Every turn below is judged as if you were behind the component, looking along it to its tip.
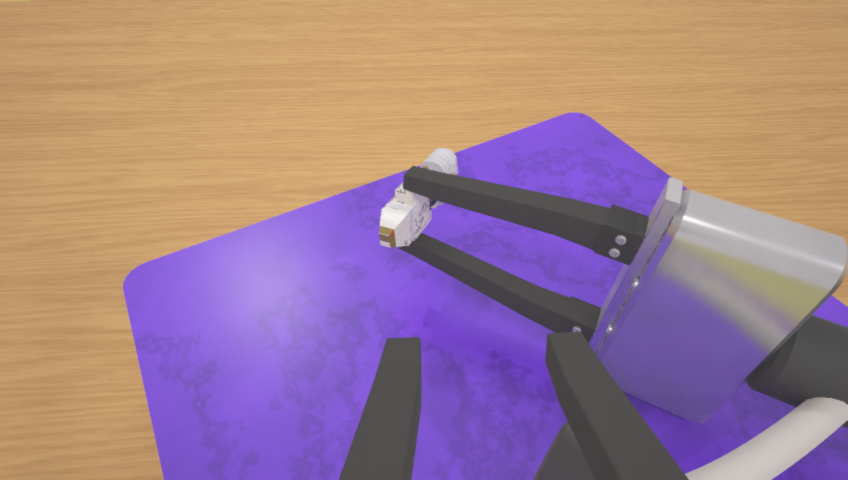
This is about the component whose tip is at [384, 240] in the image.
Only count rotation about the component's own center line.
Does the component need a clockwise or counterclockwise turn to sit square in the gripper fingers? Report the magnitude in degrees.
counterclockwise, 9°
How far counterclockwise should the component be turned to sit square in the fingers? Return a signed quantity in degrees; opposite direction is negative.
9
